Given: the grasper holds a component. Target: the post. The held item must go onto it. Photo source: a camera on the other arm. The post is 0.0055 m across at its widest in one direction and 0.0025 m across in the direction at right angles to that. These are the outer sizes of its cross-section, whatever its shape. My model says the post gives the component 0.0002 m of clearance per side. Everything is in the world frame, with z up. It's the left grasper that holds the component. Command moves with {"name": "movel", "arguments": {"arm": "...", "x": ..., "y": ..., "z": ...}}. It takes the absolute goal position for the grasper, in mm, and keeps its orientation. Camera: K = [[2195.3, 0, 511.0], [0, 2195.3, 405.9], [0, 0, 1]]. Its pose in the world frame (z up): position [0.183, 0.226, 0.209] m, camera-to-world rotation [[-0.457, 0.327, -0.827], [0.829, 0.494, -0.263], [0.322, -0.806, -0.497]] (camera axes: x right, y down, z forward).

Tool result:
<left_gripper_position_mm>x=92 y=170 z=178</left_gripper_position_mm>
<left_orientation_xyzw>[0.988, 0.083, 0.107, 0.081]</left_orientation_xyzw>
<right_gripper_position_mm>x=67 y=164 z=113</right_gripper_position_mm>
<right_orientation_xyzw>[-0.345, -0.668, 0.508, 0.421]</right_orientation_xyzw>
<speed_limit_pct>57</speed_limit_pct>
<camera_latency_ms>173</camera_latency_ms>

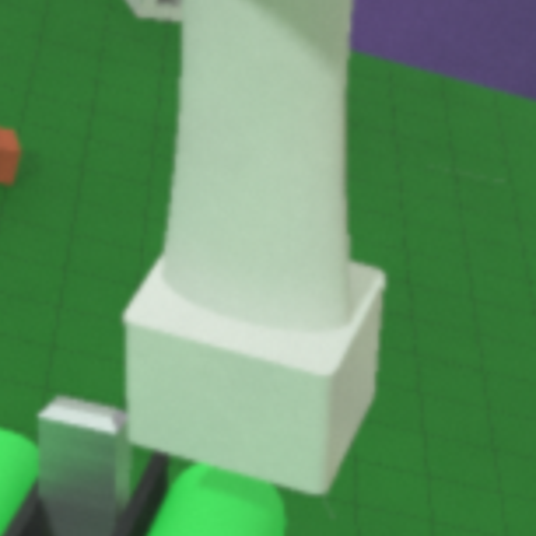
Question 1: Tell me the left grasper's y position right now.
170 mm
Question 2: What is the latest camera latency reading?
173 ms
